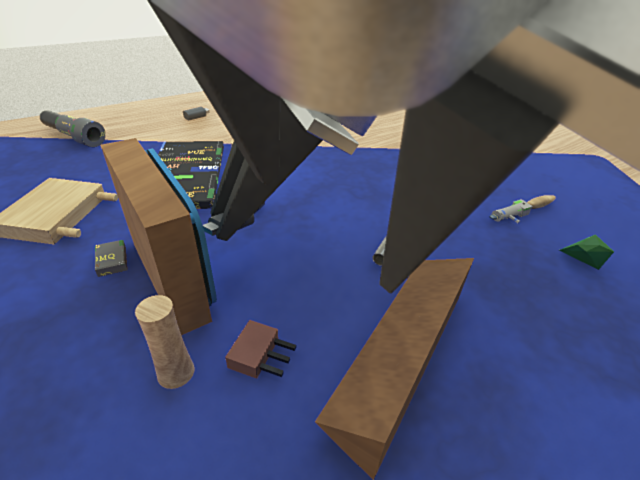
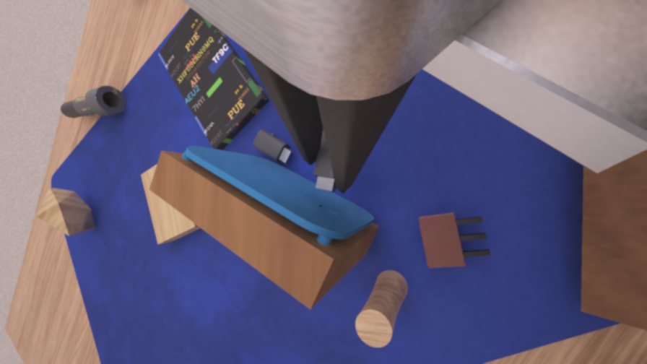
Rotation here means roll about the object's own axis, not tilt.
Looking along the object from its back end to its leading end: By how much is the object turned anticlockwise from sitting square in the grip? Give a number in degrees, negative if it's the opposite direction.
-11

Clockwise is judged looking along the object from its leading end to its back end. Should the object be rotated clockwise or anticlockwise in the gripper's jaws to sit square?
clockwise

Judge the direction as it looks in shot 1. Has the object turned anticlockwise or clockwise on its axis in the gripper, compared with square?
anticlockwise

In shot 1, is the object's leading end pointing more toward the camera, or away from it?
toward
